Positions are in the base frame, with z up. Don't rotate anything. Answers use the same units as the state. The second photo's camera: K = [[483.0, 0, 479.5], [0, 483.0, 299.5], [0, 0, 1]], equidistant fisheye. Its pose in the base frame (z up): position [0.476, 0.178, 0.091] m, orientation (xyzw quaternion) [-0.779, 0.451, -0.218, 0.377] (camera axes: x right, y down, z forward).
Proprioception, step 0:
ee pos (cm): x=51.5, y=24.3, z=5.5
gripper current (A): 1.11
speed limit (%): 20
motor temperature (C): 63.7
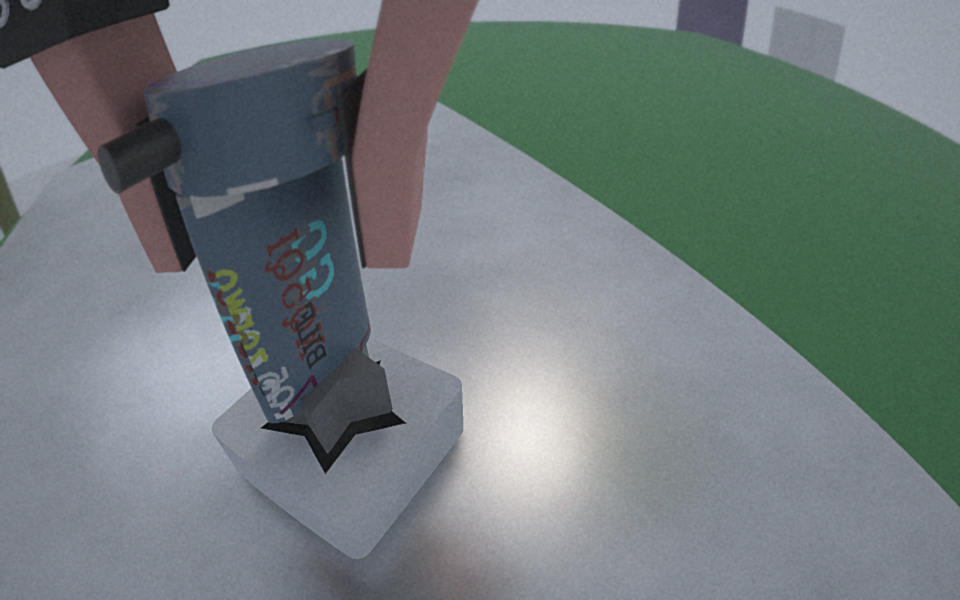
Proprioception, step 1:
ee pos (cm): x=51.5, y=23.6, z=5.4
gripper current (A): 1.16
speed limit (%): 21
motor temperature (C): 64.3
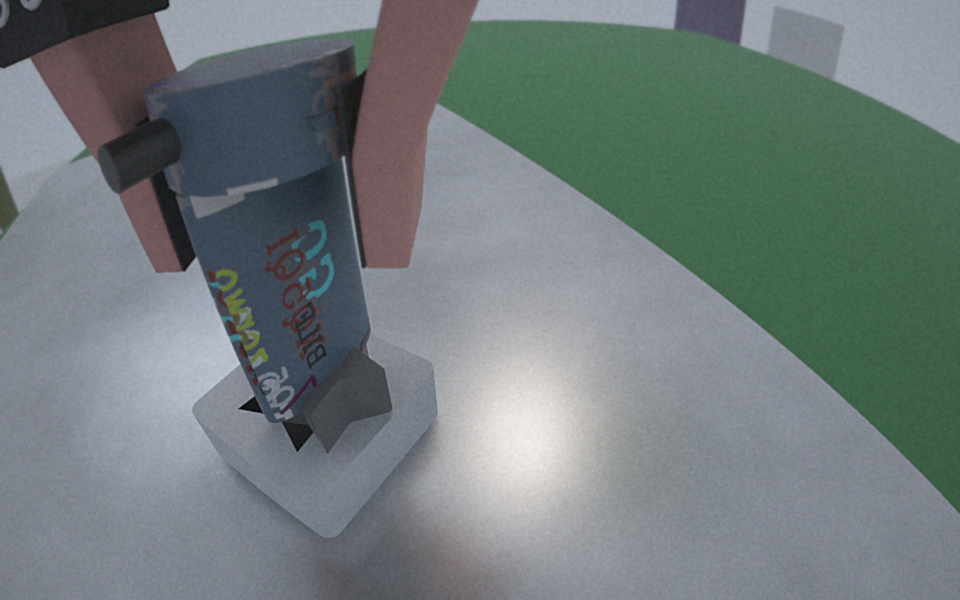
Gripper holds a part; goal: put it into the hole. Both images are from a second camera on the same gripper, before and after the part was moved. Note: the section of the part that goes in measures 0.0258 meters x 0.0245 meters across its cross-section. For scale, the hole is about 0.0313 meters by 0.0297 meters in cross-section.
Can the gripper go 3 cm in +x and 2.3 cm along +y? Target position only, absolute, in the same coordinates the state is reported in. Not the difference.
x=54.5, y=25.9, z=5.4
